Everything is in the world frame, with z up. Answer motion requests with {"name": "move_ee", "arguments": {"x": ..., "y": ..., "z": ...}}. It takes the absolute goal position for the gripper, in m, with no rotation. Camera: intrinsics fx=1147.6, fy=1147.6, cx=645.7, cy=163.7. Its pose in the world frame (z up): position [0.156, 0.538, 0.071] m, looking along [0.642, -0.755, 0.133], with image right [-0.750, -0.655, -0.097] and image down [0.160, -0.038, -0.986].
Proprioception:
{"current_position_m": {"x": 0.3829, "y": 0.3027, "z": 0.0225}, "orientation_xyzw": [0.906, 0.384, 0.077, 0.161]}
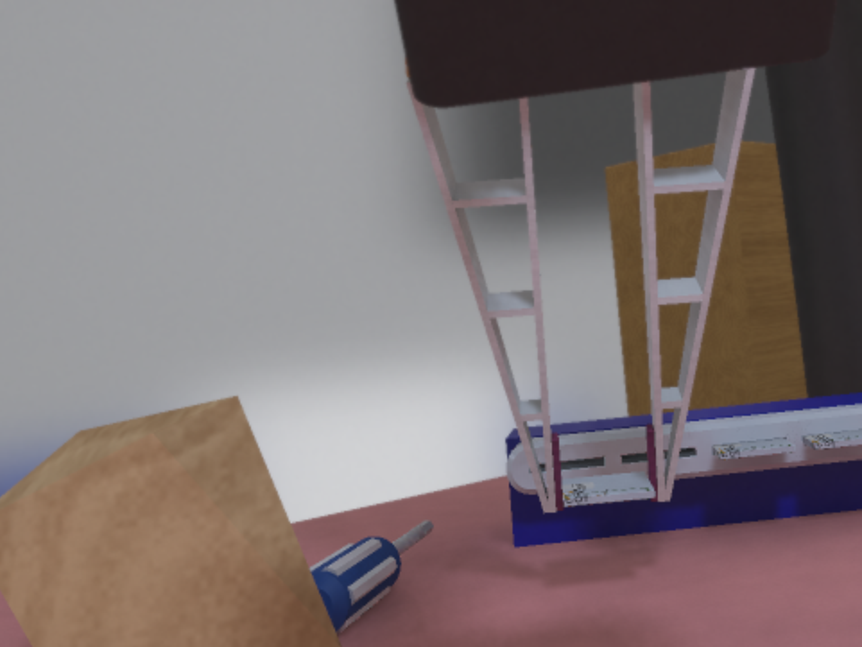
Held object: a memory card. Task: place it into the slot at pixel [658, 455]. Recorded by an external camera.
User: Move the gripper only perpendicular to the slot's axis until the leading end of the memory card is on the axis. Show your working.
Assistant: Now at {"x": 0.3829, "y": 0.3027, "z": 0.0225}
Move by {"x": -0.0135, "y": -0.0129, "z": -0.0003}
x: 0.3829 - 0.0135 = 0.3694
y: 0.3027 - 0.0129 = 0.2898
z: 0.0225 - 0.0003 = 0.0222
Answer: {"name": "move_ee", "arguments": {"x": 0.3694, "y": 0.2898, "z": 0.0222}}
